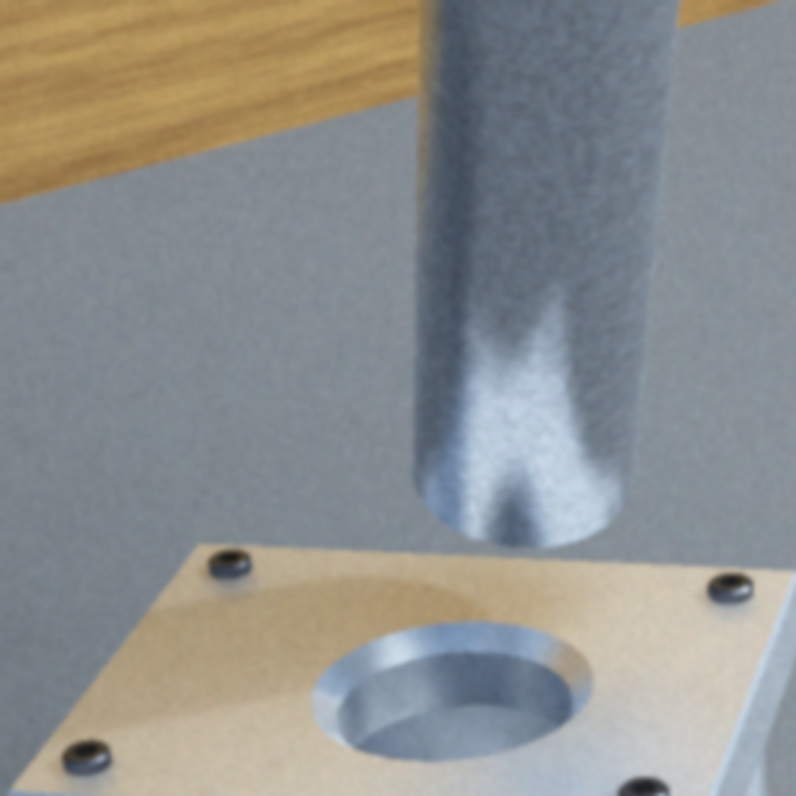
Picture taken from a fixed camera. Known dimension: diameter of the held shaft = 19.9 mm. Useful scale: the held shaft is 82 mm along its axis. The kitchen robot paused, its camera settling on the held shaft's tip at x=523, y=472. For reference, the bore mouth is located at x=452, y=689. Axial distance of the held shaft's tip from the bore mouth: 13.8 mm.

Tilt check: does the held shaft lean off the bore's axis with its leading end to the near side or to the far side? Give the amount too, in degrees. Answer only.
17 degrees to the far side
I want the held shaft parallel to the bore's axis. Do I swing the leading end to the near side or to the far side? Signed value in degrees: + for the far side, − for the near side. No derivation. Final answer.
-17
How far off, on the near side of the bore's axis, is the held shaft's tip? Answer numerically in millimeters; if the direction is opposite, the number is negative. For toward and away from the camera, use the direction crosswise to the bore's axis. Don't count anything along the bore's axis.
-13.6
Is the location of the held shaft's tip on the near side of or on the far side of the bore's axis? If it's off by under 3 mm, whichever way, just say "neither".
Far side
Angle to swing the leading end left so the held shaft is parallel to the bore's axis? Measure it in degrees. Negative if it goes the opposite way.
-6
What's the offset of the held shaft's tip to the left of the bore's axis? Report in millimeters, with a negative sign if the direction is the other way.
-8.1
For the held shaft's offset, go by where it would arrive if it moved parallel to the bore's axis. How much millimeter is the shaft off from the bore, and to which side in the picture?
8.1 mm to the right
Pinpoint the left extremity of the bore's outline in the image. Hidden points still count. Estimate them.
x=333, y=700
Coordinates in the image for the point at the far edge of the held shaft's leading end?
x=518, y=400
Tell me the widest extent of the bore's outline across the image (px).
238
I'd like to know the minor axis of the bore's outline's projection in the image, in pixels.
115
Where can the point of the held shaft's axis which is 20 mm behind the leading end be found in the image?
x=533, y=288
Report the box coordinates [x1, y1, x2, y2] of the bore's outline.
[333, 632, 570, 749]
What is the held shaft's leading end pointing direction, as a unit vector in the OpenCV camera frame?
[-0.04, 0.62, 0.79]
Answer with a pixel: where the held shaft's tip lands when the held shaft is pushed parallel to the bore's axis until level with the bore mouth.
x=534, y=609
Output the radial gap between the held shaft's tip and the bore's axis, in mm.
15.9
